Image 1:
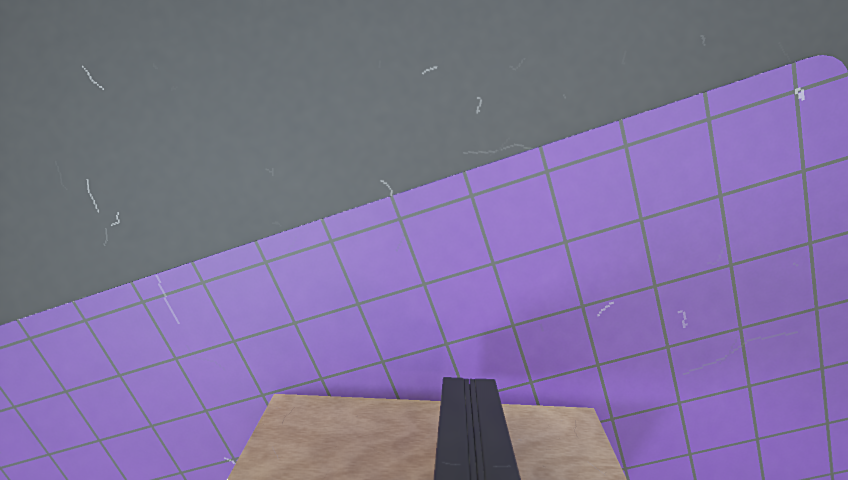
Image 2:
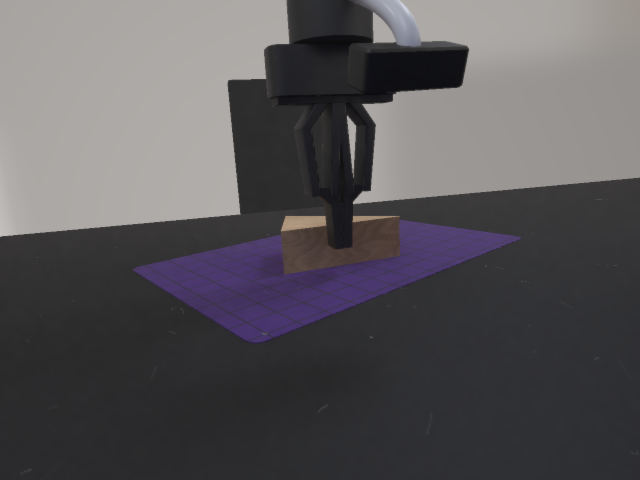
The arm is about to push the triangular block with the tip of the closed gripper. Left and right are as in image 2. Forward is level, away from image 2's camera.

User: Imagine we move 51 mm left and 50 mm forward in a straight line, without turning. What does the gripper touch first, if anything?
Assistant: The triangular block
